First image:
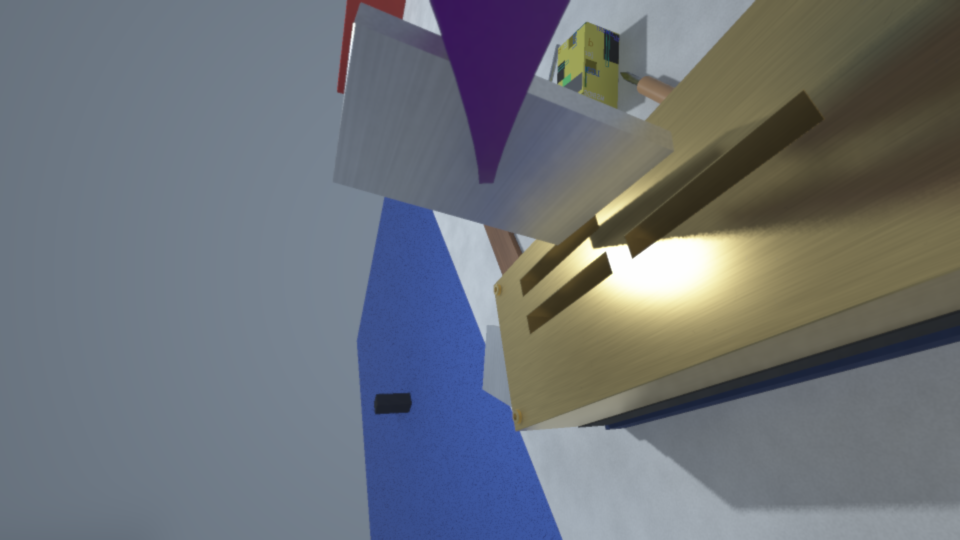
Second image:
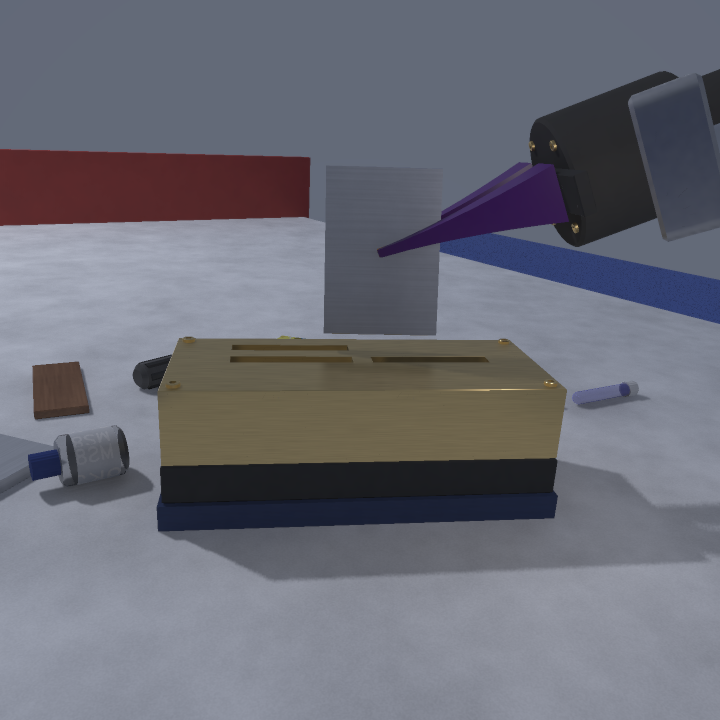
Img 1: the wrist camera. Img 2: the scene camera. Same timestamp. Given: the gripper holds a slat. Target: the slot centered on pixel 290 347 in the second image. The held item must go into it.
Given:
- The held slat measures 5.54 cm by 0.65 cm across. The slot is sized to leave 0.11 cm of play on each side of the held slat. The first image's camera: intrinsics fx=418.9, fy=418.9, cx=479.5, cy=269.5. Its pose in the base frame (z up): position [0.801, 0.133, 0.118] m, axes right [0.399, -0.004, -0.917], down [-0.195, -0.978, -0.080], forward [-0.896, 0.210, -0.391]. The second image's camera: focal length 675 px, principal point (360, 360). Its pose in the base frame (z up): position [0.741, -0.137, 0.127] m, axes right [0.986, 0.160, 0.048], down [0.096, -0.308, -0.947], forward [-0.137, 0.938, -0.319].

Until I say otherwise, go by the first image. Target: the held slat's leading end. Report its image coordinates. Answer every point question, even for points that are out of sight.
(605, 198)
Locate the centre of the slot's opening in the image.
(553, 257)
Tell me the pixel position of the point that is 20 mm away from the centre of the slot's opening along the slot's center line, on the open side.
(510, 252)
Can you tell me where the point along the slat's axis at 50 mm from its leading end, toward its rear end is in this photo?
(454, 147)
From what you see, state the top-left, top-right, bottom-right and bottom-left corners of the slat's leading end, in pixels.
(558, 230), (671, 131), (674, 151), (558, 245)
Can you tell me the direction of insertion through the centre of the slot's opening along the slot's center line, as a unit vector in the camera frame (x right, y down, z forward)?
[0.92, 0.08, 0.39]
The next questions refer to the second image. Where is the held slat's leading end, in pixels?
(379, 333)
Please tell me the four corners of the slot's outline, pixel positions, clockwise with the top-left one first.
(232, 344), (347, 345), (349, 350), (231, 350)
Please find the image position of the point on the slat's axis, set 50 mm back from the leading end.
(382, 231)
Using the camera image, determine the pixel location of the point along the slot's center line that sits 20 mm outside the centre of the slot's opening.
(291, 308)
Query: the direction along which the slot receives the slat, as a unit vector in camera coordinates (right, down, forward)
[-0.05, 0.95, 0.32]
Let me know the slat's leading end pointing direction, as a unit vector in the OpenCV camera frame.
[-0.02, 0.99, 0.16]
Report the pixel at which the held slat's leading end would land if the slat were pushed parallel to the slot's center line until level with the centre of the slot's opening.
(378, 350)
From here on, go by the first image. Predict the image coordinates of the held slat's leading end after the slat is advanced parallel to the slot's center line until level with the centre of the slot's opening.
(627, 202)
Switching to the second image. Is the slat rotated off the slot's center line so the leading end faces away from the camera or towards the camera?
Towards
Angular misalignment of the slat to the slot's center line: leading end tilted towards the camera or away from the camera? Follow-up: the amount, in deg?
Towards, 10°
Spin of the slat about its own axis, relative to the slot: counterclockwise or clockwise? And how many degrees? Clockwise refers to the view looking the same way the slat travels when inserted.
Clockwise, 6°
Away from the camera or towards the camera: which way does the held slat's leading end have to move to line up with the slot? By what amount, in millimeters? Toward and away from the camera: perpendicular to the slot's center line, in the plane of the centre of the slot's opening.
Towards, 0.5 mm
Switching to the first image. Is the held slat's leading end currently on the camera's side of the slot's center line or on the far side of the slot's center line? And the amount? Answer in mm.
Camera's side, 37.1 mm
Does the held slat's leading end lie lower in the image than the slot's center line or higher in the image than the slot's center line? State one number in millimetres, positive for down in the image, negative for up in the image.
-23.2
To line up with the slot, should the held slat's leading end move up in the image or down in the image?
Down
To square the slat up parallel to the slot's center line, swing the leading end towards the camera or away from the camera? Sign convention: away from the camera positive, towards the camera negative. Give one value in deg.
+6
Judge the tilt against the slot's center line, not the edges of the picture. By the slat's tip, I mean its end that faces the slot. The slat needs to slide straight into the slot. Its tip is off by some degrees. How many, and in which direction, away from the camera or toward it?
6 degrees, toward the camera.
